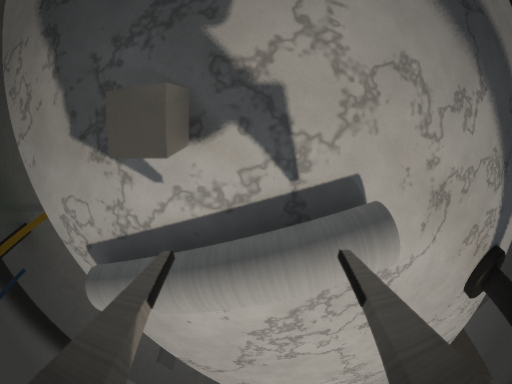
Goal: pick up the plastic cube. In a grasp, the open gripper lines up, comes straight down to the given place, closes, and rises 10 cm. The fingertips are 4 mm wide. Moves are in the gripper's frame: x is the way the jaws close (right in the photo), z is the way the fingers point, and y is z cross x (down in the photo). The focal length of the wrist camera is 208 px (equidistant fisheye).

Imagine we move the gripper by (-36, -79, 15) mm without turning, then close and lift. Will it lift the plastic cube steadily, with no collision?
No.

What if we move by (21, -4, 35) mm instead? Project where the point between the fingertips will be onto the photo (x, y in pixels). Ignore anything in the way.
(295, 207)

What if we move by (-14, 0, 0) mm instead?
(220, 257)
